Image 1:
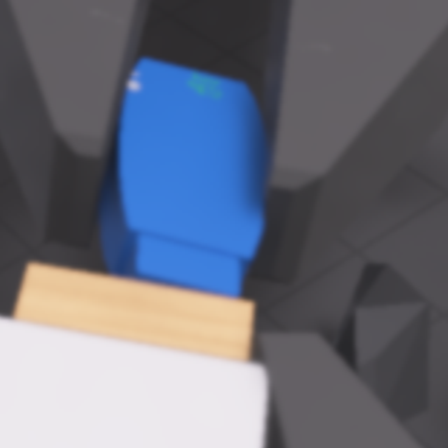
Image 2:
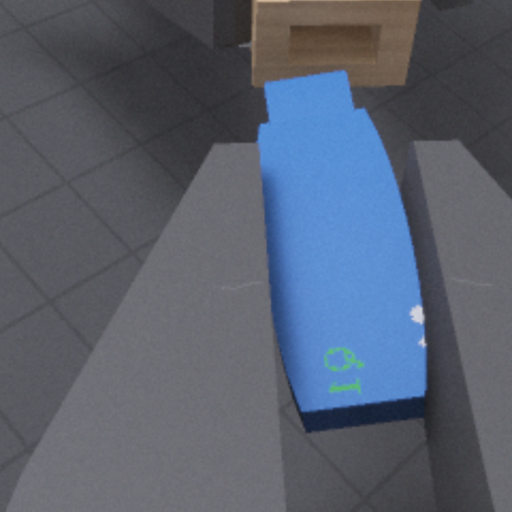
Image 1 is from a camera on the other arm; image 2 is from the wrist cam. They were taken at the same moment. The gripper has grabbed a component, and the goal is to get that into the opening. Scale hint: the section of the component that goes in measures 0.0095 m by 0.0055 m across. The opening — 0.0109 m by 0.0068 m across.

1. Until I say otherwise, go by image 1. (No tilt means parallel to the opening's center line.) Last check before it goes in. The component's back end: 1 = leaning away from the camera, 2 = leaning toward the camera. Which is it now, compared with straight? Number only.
1
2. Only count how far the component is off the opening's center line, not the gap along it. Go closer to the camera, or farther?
Closer.
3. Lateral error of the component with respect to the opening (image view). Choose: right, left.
Right
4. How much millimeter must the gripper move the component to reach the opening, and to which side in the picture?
3.8 mm to the left
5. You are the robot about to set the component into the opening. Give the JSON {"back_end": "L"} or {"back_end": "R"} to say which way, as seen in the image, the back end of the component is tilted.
{"back_end": "L"}
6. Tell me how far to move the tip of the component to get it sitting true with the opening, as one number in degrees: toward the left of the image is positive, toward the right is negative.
4°
